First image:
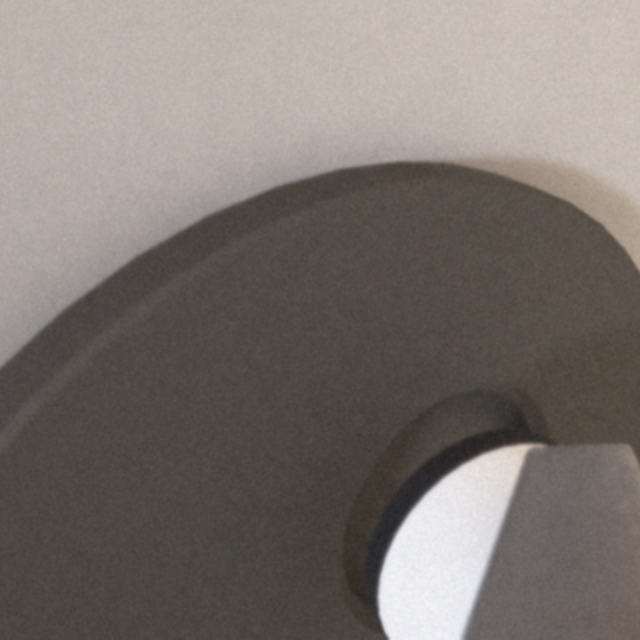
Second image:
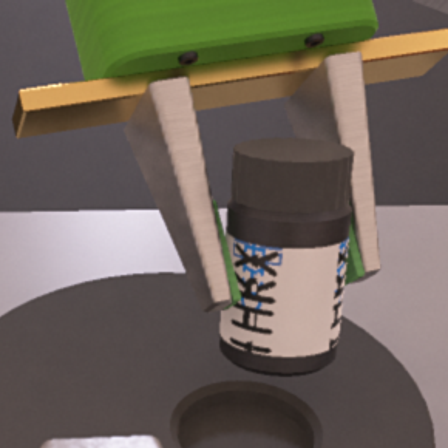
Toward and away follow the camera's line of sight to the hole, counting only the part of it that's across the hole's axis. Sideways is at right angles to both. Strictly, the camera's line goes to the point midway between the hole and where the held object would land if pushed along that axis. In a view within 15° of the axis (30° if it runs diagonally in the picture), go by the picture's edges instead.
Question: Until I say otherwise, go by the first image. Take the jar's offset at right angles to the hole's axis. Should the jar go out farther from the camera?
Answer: Yes
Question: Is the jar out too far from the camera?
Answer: No
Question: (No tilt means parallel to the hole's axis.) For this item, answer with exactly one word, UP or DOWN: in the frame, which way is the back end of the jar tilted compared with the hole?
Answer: DOWN
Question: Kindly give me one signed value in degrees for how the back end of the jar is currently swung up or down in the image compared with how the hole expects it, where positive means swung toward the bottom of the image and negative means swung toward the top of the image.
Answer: +8.4°
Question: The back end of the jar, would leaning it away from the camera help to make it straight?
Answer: Yes
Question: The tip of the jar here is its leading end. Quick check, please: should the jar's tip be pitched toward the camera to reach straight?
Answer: Yes
